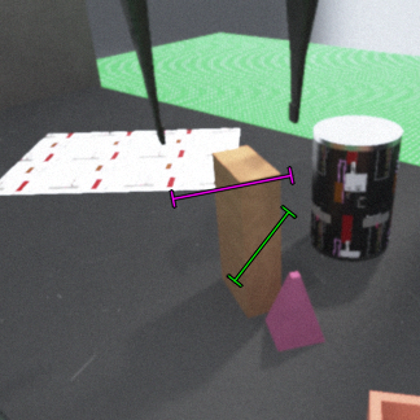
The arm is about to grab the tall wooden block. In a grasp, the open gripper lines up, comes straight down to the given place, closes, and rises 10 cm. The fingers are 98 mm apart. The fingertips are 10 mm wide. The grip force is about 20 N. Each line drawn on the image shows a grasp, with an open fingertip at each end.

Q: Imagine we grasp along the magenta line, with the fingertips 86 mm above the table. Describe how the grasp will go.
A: It's held firmly, and lifts cleanly.
